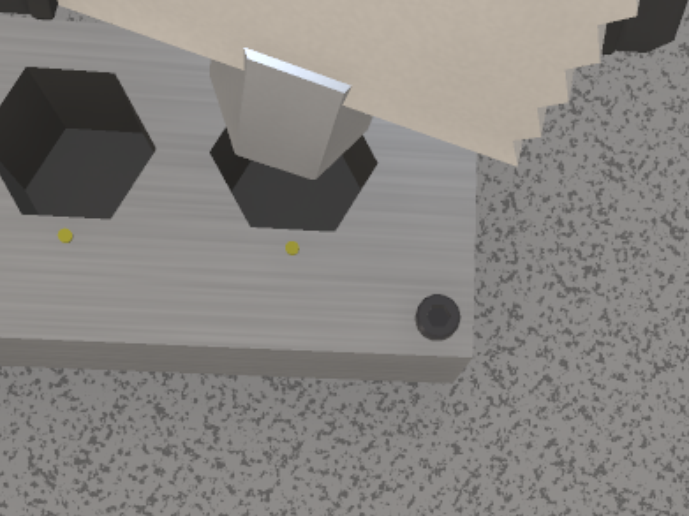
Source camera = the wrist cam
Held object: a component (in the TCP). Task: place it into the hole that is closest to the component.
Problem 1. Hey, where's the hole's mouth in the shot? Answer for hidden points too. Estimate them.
(294, 157)

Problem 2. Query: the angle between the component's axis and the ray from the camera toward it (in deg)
32

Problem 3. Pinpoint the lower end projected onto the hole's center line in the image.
(291, 121)

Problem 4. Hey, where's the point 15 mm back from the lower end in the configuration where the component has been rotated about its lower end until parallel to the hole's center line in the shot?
(283, 42)

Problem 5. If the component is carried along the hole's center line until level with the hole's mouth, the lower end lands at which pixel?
(293, 145)

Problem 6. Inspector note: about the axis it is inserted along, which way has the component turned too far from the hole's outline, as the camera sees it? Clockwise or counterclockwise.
clockwise

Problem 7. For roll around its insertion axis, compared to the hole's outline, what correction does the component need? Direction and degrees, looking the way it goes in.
Counterclockwise 11°

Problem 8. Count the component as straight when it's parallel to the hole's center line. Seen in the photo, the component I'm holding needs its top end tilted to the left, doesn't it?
Yes

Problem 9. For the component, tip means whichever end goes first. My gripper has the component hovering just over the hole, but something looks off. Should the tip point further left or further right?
Further right.

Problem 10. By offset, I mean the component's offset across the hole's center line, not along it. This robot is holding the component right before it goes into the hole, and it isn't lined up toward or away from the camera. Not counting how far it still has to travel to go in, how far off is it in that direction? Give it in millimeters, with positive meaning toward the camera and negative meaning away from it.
-2 mm

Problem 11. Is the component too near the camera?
No

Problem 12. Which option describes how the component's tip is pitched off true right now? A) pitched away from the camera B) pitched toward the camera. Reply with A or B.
B

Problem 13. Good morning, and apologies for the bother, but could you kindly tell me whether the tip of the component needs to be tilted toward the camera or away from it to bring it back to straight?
Away

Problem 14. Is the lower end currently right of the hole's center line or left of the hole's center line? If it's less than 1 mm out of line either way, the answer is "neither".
neither
